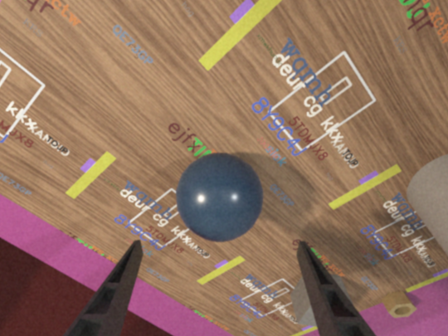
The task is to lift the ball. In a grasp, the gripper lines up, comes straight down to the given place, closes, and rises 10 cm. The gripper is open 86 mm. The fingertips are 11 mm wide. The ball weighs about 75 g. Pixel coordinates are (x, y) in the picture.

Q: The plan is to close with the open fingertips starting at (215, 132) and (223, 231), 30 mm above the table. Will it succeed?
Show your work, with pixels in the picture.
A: Way in: clear.
The fingers overlap it by 32 mm from their tips.
Width at the pads: 62 mm
Once gripped, the pads press on it head-on.
Weight: about 75 g
Center of mass: (219, 195), 1 mm horizontally from the middle of where it's gripped
The pads can hold that.
Answer: Yes.
